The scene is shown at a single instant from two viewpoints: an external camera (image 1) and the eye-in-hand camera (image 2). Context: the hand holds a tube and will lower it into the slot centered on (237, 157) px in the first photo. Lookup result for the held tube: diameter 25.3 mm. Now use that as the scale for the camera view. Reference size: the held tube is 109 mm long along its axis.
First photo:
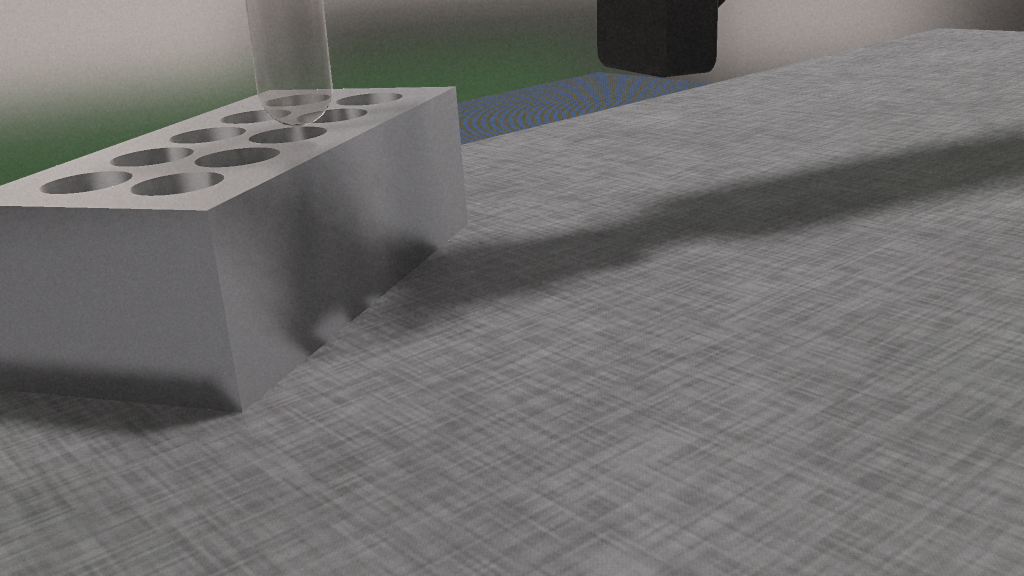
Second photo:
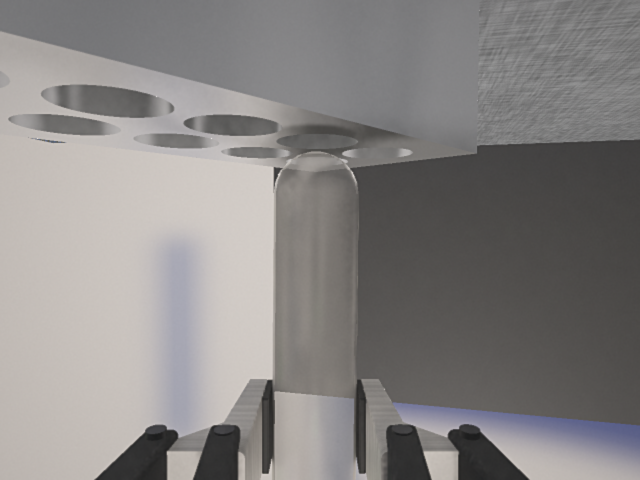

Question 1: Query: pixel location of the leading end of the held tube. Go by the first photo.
(299, 125)

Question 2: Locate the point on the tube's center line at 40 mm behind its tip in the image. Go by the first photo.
(284, 5)

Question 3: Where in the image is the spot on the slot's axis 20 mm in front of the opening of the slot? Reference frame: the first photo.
(227, 97)

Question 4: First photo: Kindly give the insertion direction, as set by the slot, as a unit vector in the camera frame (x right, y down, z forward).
[0.07, 0.94, 0.34]

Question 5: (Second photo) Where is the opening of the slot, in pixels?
(316, 142)

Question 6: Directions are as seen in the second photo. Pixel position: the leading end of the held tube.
(316, 153)

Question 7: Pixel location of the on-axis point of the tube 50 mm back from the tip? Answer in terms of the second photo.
(315, 319)

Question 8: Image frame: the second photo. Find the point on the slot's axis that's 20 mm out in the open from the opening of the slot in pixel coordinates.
(316, 199)

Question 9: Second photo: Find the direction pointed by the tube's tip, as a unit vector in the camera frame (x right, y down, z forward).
[0.01, -1.00, -0.02]

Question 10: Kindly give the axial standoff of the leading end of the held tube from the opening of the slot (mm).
7 mm

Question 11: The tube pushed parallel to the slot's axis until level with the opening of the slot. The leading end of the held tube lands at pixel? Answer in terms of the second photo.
(316, 128)

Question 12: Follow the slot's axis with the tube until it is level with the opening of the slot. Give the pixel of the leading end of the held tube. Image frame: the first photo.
(302, 146)

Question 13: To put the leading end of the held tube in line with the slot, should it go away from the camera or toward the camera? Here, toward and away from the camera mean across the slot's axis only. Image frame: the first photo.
toward

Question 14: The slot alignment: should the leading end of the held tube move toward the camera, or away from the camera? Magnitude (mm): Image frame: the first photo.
toward, 5 mm

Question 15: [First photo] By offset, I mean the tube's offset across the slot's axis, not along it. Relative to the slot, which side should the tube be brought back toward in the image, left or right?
Left

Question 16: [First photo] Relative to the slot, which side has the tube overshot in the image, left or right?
Right

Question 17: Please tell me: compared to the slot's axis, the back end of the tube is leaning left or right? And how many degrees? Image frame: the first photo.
right, 1 deg

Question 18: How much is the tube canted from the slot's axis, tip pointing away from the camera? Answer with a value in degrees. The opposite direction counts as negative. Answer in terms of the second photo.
1

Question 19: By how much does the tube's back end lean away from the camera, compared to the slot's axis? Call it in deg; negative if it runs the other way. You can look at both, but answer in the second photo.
-1
